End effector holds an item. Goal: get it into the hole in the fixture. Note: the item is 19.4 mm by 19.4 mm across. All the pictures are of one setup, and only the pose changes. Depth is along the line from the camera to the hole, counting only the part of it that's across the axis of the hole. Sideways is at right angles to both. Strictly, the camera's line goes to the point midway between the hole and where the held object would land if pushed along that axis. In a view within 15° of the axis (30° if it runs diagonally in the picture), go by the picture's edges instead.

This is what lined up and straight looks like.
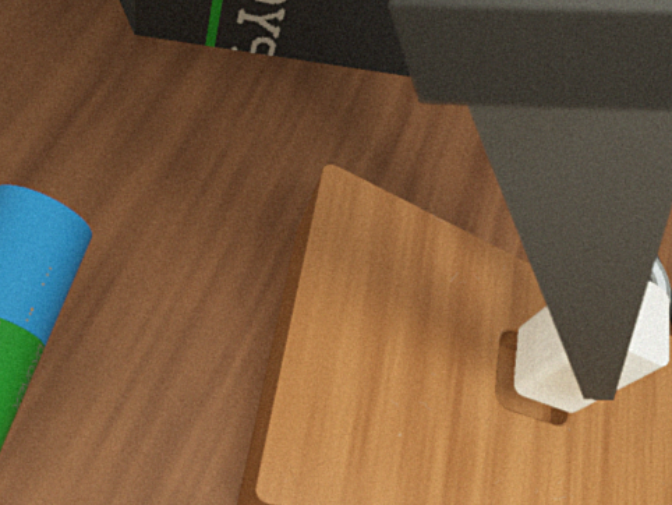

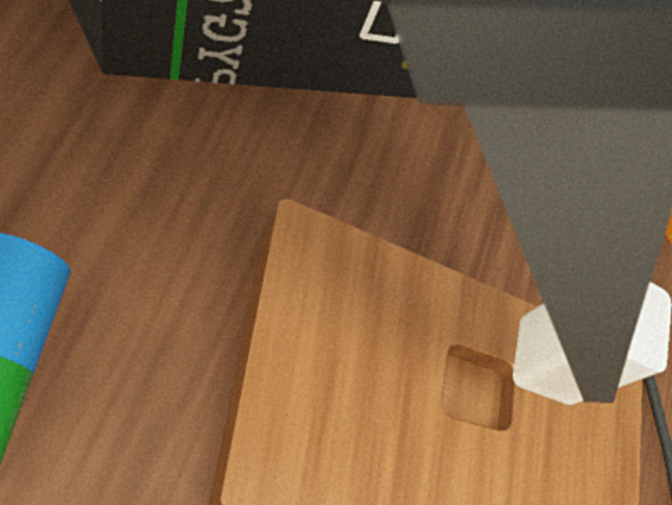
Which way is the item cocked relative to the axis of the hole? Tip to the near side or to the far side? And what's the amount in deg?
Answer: 2° to the far side
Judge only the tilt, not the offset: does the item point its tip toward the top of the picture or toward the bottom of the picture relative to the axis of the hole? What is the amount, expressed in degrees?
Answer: 2° up
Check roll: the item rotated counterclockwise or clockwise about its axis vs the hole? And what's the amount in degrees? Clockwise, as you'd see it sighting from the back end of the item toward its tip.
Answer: 2° clockwise
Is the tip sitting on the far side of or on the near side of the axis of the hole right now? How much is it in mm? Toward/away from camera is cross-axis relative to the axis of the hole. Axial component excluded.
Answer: 3 mm to the far side
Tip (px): [549, 360]
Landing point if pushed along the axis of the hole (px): [493, 393]
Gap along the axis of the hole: 29 mm

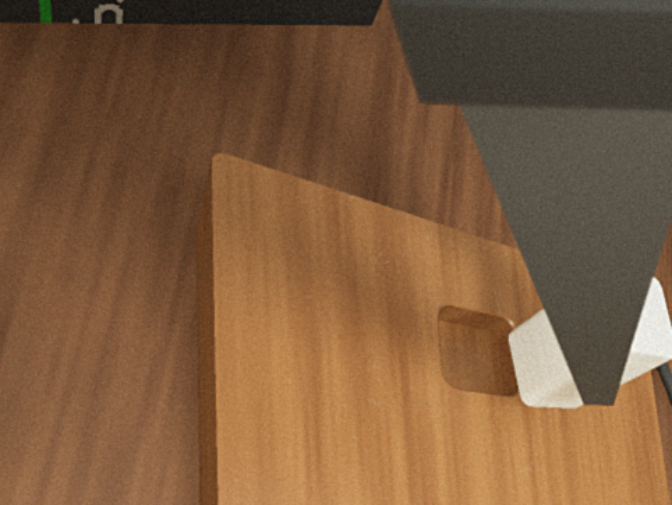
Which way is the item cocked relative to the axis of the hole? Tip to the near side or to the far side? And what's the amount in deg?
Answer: 4° to the near side
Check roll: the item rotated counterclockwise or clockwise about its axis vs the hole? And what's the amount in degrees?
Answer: 6° counterclockwise
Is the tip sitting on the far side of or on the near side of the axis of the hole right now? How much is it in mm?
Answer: 4 mm to the far side
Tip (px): [545, 370]
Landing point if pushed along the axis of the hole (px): [522, 385]
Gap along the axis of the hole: 11 mm

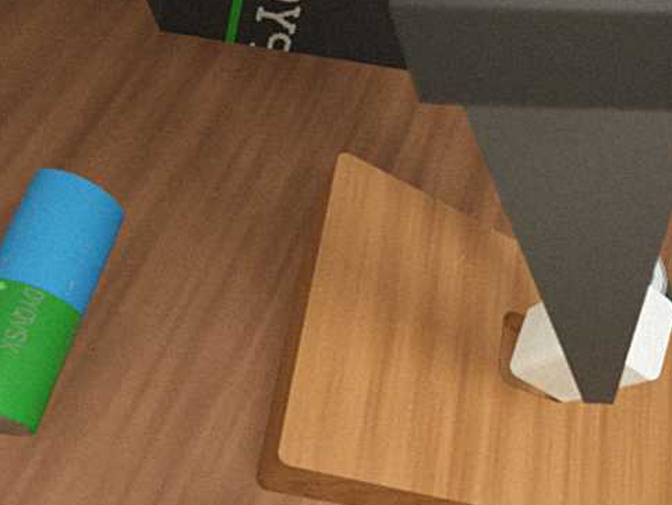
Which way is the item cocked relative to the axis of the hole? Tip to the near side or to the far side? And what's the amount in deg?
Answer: 7° to the far side
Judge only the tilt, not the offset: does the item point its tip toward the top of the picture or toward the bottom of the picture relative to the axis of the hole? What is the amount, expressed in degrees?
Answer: 7° up
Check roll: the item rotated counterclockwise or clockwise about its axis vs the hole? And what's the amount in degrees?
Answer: 8° clockwise
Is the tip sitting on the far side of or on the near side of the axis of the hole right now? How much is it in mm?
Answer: 6 mm to the near side
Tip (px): [550, 355]
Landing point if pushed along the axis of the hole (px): [526, 371]
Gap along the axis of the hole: 12 mm

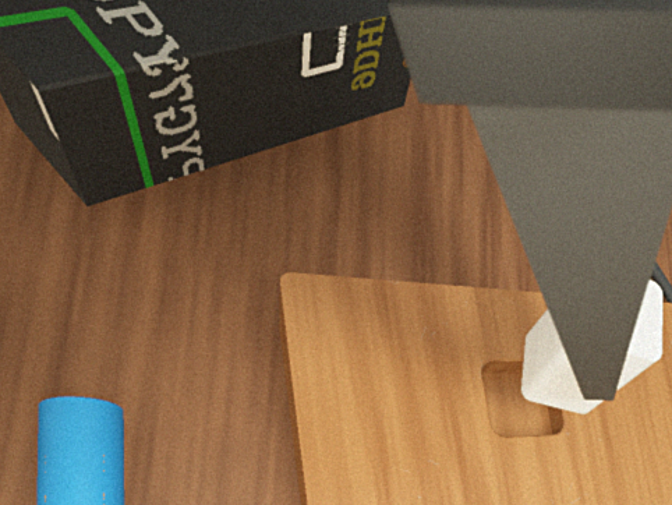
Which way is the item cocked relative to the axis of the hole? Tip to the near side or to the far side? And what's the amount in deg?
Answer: 0°
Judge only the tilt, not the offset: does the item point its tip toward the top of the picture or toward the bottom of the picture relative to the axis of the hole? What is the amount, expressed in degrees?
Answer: 0°
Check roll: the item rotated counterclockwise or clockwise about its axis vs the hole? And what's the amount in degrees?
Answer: 15° clockwise
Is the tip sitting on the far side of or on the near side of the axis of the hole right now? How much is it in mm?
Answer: 2 mm to the far side
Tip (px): [559, 372]
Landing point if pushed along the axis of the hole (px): [533, 397]
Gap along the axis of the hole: 17 mm

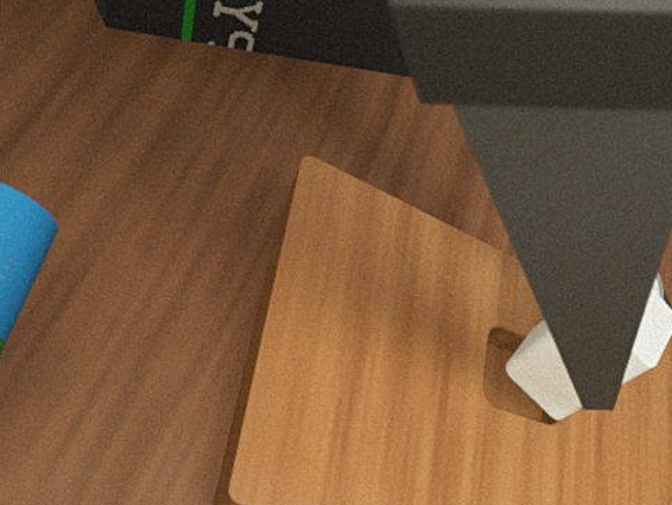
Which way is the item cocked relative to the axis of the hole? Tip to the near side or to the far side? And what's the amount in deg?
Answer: 2° to the near side
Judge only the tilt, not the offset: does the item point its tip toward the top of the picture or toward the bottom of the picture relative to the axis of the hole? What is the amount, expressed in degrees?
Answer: 0°
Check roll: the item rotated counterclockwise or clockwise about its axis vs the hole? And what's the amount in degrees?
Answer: 28° clockwise
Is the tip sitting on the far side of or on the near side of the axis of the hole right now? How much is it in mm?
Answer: 3 mm to the far side
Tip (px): [548, 372]
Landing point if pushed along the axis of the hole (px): [540, 378]
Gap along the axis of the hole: 4 mm
